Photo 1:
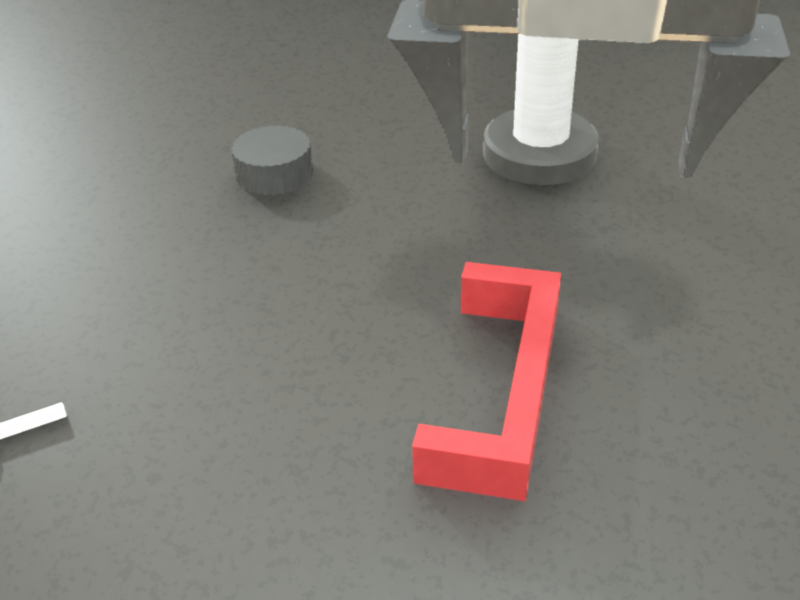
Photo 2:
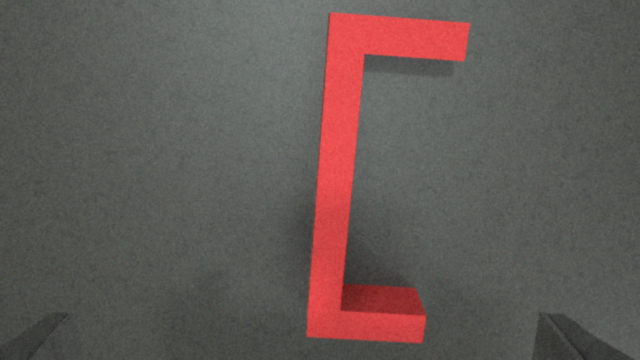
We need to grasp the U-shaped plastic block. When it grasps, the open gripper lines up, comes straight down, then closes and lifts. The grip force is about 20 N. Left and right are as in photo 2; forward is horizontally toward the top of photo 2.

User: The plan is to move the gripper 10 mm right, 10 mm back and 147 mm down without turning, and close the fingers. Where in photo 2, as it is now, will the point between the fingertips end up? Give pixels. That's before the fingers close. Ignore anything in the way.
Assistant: (330, 184)

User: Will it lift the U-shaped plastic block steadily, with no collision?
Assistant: Yes.

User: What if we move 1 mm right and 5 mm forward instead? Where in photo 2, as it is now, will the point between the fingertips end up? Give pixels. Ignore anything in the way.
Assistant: (315, 319)
